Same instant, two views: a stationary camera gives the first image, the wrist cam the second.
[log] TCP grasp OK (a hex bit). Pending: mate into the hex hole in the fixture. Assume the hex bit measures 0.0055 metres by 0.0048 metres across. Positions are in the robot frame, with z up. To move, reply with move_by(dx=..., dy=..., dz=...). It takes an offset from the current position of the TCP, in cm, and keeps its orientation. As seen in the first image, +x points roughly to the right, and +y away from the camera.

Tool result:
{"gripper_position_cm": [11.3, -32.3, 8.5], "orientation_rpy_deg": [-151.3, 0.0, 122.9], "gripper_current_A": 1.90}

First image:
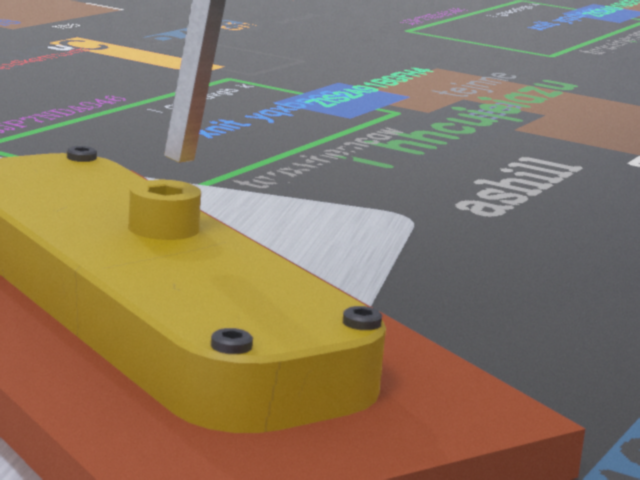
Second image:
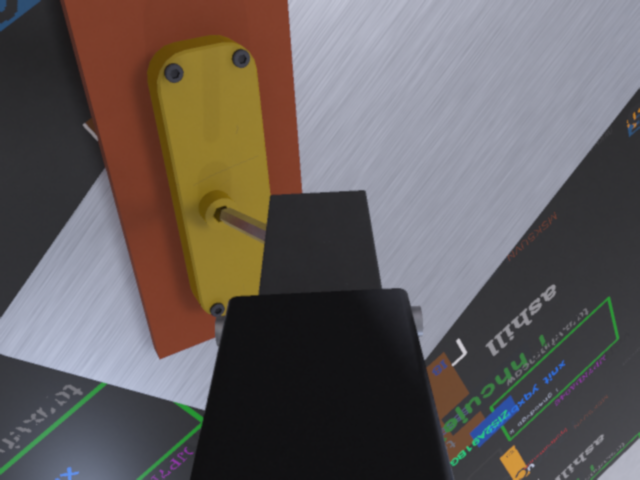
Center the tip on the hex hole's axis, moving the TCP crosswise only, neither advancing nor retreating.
move_by(dx=-0.2, dy=0.2, dz=0.0)
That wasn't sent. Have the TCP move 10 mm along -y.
move_by(dx=0.0, dy=-1.0, dz=0.0)
